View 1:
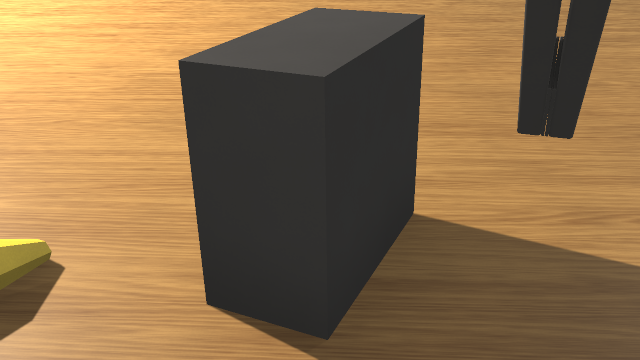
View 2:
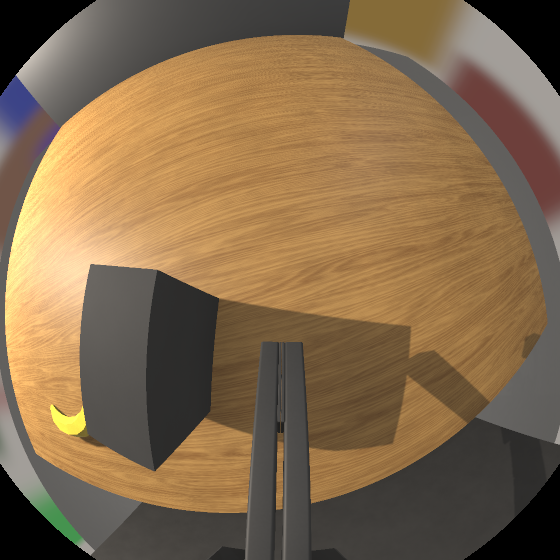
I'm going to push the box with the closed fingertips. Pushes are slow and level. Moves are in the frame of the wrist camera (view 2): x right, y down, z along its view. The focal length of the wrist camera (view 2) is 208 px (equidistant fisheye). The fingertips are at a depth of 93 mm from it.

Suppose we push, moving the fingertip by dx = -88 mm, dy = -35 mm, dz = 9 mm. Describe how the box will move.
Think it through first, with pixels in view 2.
The push goes from [281, 353] to [132, 278].
In view 2, it goes mostly left.
The center of mass is at [156, 359]. Projected to the push's height, it's at [138, 363].
The push's line passes above the center of mass.
Pushing left, above the center of mass, turns it counterclockwise.
Answer: It slides, and turns counterclockwise by about 25° (seen from above).

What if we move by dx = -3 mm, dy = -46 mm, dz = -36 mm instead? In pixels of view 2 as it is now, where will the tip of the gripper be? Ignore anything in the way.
[272, 237]

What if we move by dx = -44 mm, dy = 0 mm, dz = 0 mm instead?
[193, 349]

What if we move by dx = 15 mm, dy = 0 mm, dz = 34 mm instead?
[304, 335]

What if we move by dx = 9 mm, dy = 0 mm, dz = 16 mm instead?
[298, 343]
